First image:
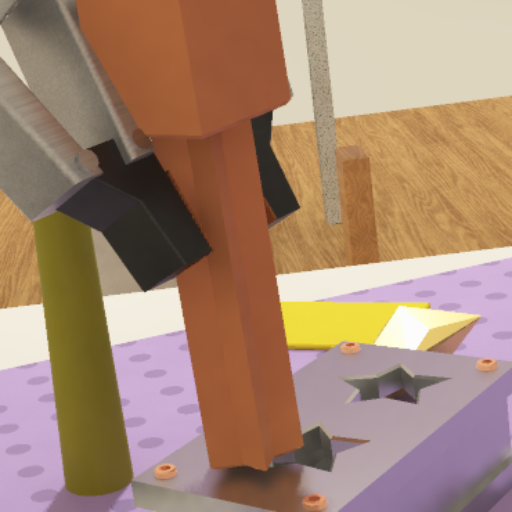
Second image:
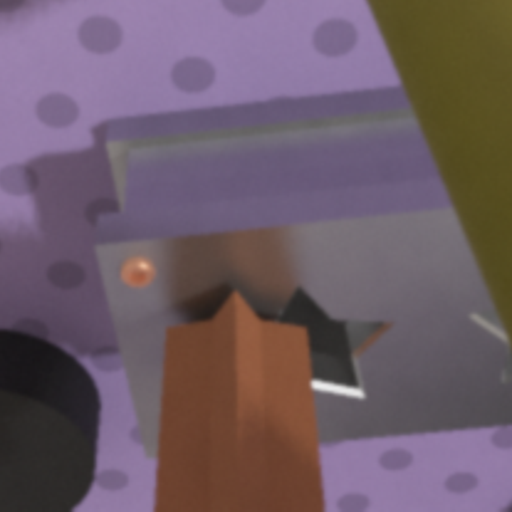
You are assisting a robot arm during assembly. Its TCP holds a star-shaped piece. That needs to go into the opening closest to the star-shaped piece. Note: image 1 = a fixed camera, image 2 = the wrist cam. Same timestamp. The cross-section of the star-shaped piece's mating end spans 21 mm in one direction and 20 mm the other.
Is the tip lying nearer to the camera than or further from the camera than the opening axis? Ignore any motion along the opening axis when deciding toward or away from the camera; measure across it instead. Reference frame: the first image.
nearer
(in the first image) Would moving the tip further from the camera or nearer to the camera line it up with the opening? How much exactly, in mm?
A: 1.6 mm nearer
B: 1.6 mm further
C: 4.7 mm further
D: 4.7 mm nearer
C
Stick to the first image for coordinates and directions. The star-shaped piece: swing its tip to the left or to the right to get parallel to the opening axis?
left
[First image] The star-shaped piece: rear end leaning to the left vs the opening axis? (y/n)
yes
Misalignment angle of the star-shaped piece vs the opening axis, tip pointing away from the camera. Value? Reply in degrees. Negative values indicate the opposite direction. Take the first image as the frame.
1
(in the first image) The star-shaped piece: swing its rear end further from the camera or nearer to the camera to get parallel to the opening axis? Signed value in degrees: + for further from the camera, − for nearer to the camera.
1
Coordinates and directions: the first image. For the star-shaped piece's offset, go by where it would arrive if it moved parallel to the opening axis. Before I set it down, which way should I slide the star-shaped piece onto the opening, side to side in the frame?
Right
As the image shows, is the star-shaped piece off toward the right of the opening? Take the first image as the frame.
No
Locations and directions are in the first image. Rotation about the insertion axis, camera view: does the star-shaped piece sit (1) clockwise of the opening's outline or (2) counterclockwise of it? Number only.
1
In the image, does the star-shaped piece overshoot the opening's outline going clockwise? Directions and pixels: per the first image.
Yes.
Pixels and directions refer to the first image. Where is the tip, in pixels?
[253, 454]
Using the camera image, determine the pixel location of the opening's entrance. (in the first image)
[304, 447]
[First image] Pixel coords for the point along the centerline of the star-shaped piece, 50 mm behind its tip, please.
[216, 237]
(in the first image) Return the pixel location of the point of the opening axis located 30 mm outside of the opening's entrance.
[290, 318]
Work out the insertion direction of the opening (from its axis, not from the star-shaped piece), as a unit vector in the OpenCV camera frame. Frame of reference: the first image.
[0.13, 0.97, 0.21]
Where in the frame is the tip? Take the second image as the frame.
[236, 338]
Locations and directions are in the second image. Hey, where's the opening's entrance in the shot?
[306, 352]
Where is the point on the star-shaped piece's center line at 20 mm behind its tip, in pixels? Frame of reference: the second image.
[238, 464]
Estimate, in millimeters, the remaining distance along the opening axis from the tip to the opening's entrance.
1.6 mm
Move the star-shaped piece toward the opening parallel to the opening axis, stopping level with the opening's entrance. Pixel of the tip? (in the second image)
[235, 330]
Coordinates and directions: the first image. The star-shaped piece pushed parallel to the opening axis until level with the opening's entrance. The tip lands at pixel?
[254, 461]
